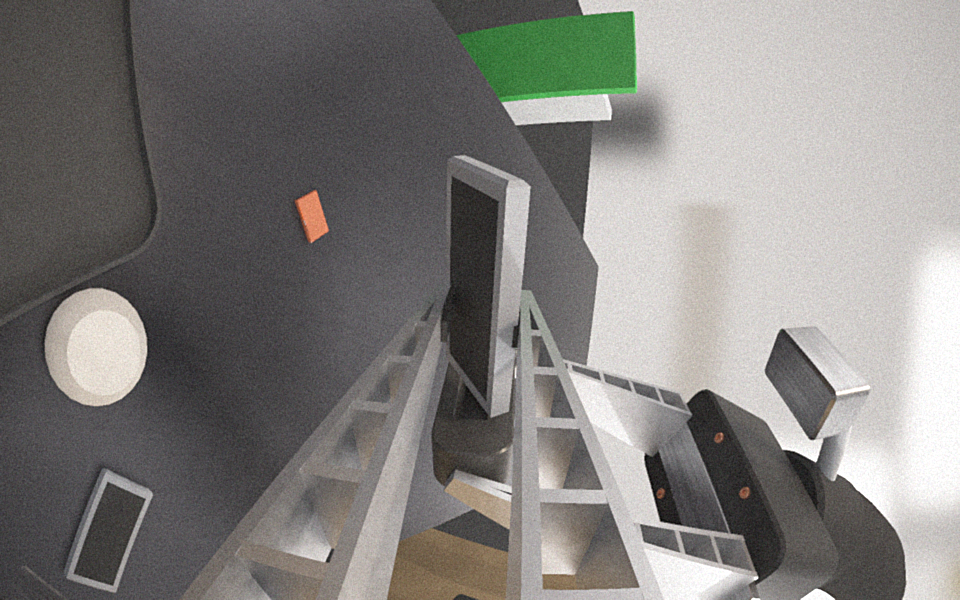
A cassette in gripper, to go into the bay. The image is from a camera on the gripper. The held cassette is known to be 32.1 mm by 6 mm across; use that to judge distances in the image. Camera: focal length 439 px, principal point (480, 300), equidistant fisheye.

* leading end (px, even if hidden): (474, 385)
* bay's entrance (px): (475, 382)
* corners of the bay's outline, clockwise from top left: (466, 353), (492, 355), (485, 418), (454, 416)
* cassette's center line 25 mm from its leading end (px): (477, 318)
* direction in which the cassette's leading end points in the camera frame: [-0.04, 0.87, 0.49]
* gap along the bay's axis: 3.6 mm
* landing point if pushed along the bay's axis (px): (474, 394)
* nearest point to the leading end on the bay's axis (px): (475, 374)
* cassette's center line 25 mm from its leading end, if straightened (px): (476, 315)
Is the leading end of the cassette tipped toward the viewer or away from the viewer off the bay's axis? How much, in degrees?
3° away
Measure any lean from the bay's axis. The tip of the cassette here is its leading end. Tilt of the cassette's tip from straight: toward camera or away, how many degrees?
Away, 3°
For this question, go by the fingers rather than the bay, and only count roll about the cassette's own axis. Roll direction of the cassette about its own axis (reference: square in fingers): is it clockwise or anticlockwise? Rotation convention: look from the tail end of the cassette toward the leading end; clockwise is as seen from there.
anticlockwise
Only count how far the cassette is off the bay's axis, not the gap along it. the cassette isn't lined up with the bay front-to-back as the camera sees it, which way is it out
forward, toward the camera
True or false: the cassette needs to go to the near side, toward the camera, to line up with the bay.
False
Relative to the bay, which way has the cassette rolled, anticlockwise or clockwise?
anticlockwise
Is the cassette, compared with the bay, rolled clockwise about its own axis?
no
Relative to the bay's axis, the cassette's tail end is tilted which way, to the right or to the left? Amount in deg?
1° right
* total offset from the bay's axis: 6.3 mm
